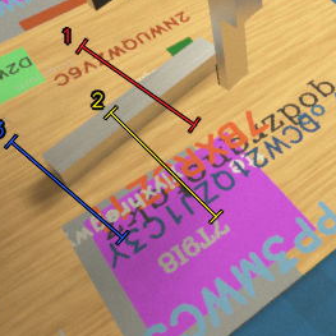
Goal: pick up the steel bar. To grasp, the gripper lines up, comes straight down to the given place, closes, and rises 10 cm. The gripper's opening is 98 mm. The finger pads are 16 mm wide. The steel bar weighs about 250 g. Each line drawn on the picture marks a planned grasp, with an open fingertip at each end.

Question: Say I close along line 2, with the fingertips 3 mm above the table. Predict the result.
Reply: It's held firmly, and lifts cleanly.
